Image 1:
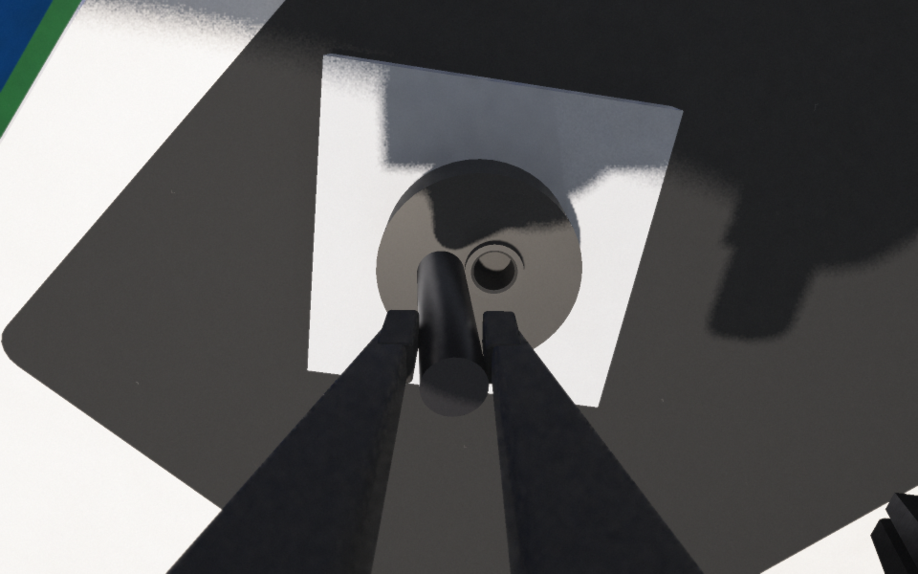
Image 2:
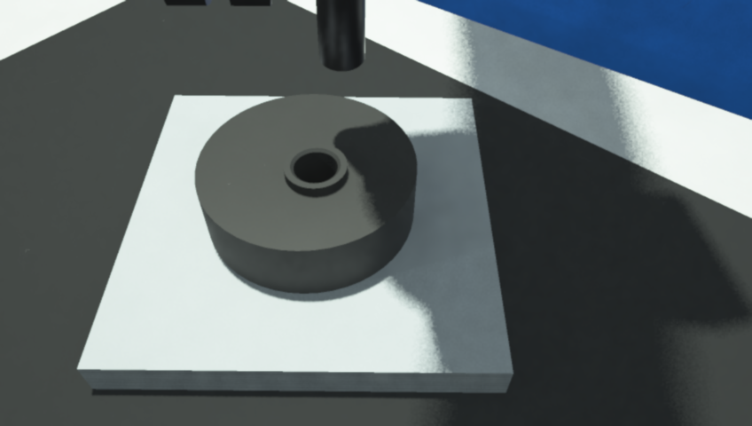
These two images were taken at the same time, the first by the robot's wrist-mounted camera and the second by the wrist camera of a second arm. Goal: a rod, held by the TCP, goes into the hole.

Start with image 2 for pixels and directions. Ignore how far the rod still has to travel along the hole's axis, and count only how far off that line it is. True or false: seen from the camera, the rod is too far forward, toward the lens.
False

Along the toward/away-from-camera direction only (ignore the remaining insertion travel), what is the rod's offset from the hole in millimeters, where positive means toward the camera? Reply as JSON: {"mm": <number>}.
{"mm": -21}

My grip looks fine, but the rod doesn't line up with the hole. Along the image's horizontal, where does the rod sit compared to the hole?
To the right of it.

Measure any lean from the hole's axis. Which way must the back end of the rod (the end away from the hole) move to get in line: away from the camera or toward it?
Away from the camera

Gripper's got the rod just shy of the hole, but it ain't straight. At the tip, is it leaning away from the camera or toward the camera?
Away

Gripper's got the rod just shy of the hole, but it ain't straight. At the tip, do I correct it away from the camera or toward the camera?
Toward
